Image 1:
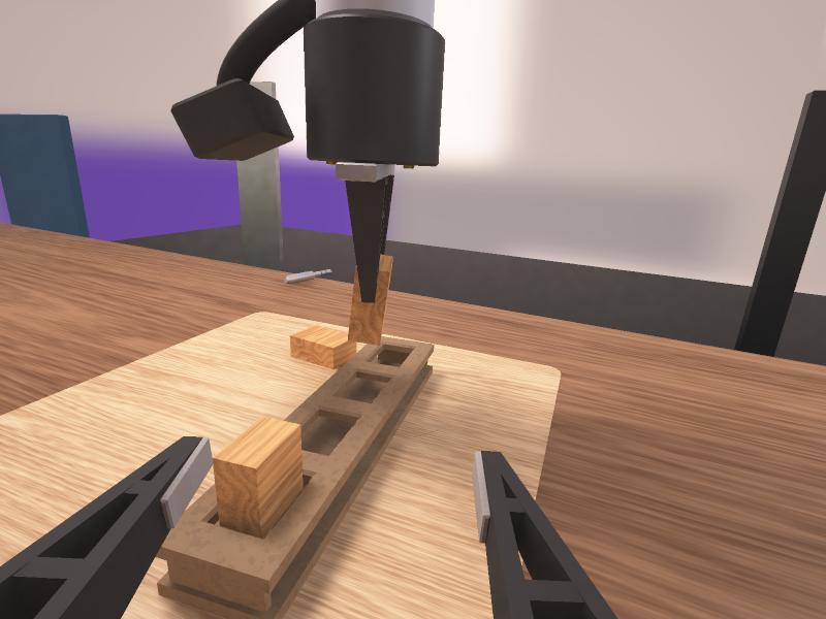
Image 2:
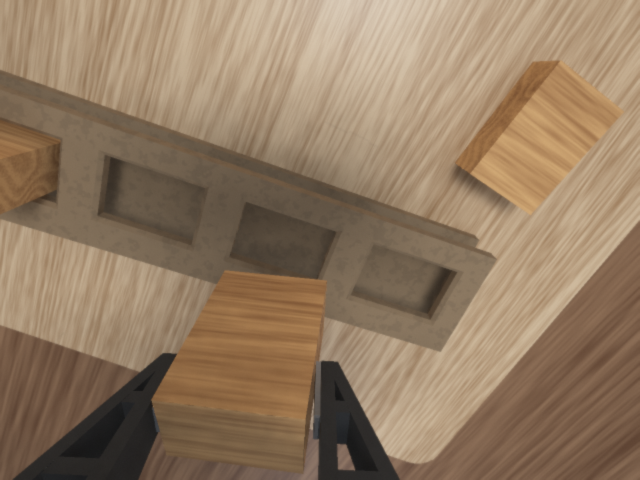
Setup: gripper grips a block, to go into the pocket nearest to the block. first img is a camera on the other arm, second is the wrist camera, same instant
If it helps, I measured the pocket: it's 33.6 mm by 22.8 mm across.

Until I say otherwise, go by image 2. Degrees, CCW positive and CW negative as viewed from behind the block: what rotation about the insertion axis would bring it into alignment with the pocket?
-17°
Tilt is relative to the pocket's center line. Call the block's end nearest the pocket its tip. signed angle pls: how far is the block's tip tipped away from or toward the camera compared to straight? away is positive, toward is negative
-7°
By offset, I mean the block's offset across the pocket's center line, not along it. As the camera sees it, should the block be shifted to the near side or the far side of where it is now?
the near side
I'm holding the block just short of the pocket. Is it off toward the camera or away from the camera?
It's off away from the camera.
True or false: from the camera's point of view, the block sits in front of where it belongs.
False
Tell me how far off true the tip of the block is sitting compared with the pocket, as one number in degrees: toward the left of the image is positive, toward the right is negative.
-4°
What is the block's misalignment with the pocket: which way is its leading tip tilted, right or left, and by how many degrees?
Right, 4 degrees
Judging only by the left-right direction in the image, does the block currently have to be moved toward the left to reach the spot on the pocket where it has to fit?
Yes
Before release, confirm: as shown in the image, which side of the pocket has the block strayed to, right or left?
Right
